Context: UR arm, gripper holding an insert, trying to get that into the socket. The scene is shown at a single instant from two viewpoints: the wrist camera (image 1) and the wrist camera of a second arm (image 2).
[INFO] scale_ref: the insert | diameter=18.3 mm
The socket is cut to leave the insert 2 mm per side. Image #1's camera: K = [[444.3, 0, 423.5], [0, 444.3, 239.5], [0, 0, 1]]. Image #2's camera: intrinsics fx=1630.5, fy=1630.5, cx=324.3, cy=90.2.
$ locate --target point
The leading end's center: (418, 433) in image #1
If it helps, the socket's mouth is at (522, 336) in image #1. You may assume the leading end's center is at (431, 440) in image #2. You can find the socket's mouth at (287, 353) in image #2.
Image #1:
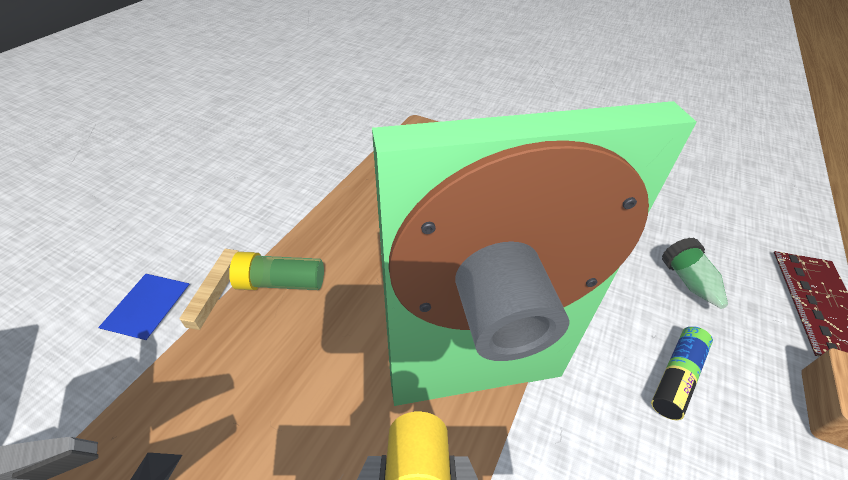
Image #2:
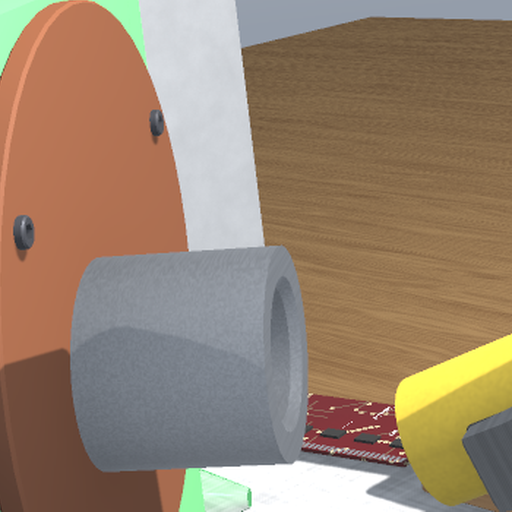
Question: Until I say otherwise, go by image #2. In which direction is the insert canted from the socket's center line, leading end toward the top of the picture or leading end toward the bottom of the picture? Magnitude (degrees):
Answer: 17° down

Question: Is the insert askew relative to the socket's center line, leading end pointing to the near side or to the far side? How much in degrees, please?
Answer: 19° to the far side

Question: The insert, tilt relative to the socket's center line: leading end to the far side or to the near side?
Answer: far side

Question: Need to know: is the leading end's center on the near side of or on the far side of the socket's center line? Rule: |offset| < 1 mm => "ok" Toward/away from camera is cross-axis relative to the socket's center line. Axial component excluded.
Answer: near side

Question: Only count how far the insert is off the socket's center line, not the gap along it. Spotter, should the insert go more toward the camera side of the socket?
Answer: No

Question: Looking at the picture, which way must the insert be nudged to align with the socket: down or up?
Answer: Up
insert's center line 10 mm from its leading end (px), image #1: (417, 461)
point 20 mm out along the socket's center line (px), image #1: (542, 386)
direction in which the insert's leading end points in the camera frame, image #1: [0.00, -0.40, 0.92]
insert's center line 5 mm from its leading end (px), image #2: (462, 428)
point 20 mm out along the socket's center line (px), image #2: (405, 347)
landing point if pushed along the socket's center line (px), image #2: (230, 449)
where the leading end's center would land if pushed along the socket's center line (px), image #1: (403, 352)

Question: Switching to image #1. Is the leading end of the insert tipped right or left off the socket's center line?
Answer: right

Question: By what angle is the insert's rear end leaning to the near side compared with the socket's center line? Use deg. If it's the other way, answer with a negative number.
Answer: +25

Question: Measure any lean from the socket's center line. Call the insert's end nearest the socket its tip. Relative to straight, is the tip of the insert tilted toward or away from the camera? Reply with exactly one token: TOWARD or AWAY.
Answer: AWAY
